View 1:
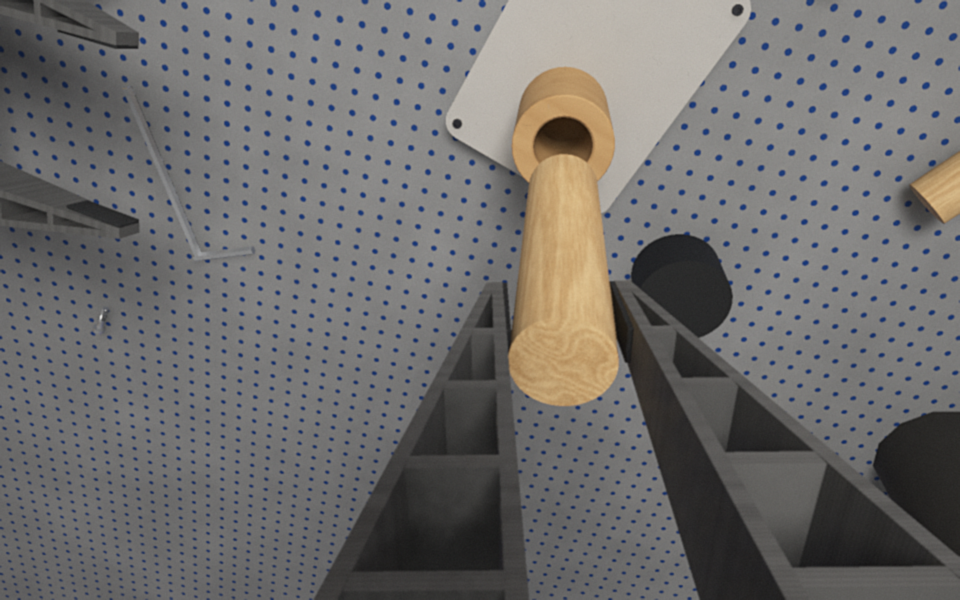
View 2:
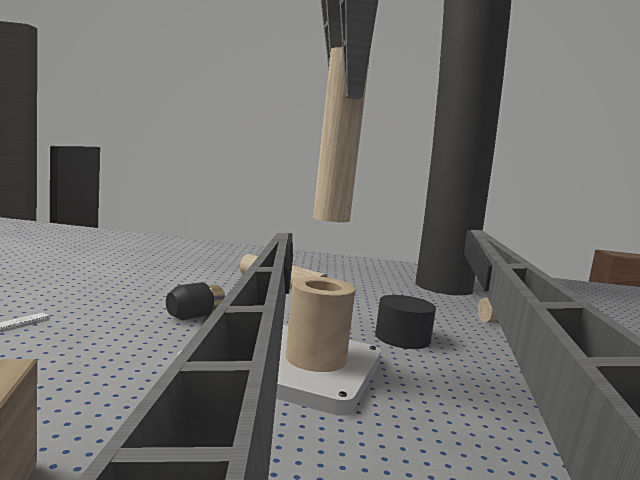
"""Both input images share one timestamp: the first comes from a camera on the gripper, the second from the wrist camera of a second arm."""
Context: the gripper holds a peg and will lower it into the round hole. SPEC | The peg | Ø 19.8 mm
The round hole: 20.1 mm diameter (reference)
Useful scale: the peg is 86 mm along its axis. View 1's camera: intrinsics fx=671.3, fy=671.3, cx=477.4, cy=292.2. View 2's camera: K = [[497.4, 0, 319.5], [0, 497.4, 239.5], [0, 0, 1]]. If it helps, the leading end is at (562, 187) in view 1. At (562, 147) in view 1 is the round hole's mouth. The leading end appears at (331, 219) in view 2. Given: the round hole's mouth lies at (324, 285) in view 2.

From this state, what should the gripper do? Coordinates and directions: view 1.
It's lined up and straight, so push it straight in.
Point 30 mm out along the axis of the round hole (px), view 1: (562, 179)
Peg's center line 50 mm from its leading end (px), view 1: (562, 269)
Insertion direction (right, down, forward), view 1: [0.11, -0.50, 0.86]
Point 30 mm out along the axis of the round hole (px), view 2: (330, 231)
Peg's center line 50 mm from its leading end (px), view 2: (342, 123)
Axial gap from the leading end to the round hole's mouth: 36.6 mm
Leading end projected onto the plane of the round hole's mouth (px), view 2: (324, 285)
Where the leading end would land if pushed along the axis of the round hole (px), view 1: (562, 147)
